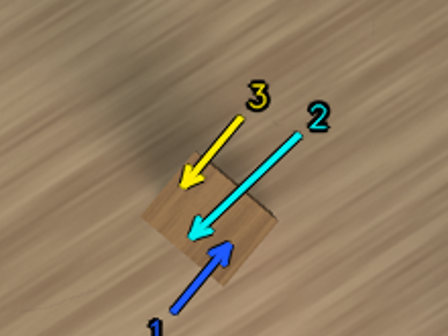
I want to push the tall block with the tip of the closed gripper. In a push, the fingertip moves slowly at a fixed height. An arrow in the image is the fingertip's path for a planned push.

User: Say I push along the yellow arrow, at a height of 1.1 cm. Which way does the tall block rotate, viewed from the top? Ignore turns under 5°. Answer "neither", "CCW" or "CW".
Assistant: CCW
